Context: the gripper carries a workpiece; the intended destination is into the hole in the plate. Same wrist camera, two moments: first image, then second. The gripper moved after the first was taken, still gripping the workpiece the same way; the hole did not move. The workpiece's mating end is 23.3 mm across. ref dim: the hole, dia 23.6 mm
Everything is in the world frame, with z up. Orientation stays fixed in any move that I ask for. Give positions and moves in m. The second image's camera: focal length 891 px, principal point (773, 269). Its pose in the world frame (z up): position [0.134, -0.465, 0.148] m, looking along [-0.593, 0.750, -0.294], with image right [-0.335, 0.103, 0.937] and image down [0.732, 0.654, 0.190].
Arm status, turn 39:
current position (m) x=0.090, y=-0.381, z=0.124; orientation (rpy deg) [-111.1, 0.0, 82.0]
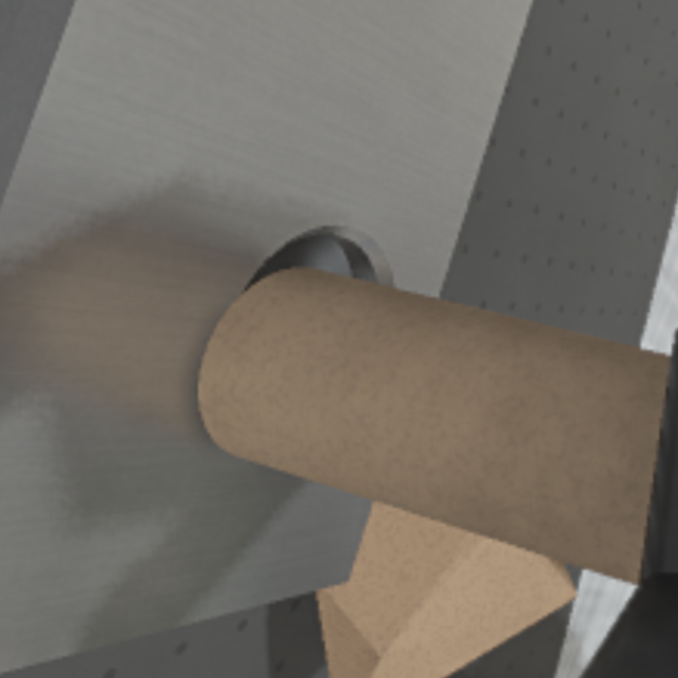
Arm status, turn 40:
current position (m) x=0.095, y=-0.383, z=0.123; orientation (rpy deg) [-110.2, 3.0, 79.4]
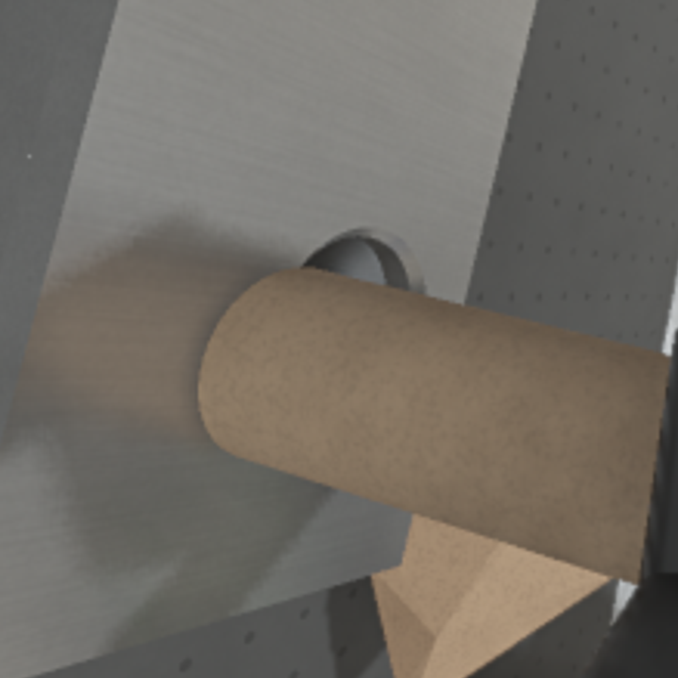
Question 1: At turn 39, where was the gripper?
x=0.090, y=-0.381, z=0.124
